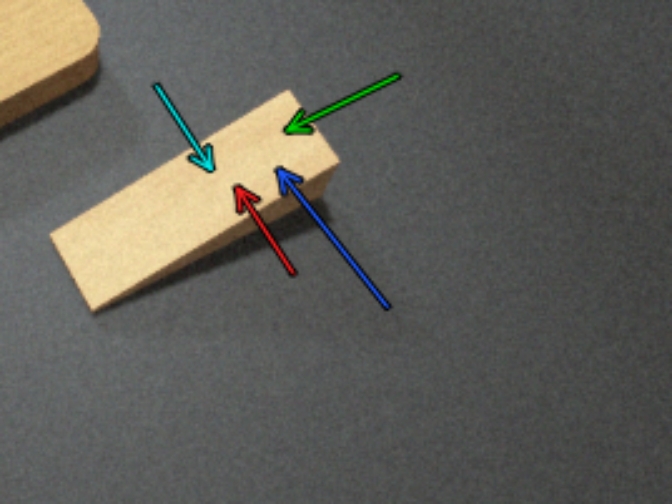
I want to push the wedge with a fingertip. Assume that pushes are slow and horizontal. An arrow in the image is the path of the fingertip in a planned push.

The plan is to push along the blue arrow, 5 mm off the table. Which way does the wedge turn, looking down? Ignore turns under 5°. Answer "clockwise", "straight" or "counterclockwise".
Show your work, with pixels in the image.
The push goes from [387, 306] to [279, 170].
In the image, it goes mostly up.
The center of mass is at [219, 191]. Projected to the push's height, it's at [217, 195].
The push's line passes right of the center of mass.
Pushing up, right of the center of mass, turns it counterclockwise.
Answer: counterclockwise
